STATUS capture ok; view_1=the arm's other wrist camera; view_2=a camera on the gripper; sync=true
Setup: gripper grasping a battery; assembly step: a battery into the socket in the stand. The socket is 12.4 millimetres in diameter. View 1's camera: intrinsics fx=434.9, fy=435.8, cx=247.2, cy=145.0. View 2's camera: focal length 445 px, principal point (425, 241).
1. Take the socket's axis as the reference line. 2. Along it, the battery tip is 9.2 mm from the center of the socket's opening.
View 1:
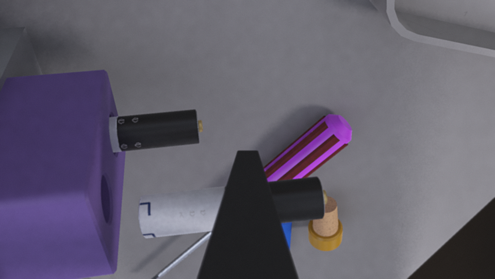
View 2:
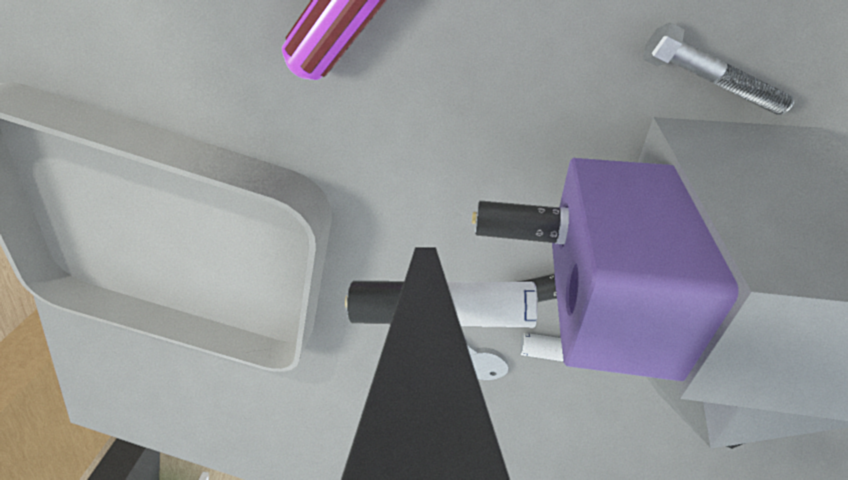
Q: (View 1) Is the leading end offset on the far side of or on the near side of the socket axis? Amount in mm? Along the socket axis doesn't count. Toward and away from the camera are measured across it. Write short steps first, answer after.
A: View 1: leading end at (143, 216), socket at (107, 198)
View 2: leading end at (534, 304), socket at (571, 288)
Let g be the gap along the axis, d the offset away from view 1's camera, and s the offset downward in view 1
s ≈ 5.5 mm
In view 1 it looks 8.0 mm out along the axis: 0.98 g + 0.2 d = 8.0
In view 2 it looks 4.8 mm across the axis (down is positive): -1.0 d + 0.04 s = 4.8
Solving: g = 9.1 mm, d = -4.6 mm
Answer: near side, 4.6 mm
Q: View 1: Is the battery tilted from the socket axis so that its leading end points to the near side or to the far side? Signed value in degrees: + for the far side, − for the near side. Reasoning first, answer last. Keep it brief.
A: If it were straight, the battery would be seen about 82° from end-on
It's seen about 77° from end-on
Its tail end leans 82 - 77 = 5° to the near side, so its leading end points to the far side
Answer: 5
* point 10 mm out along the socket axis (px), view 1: (147, 194)
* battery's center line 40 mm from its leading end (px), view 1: (304, 199)
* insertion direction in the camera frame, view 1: [-0.99, 0.10, -0.12]
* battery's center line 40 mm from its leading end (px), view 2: (367, 302)
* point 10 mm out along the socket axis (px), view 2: (530, 283)
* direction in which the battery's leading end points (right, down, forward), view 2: [0.99, 0.00, -0.11]
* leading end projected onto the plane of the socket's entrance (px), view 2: (574, 309)
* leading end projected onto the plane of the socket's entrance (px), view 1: (105, 221)
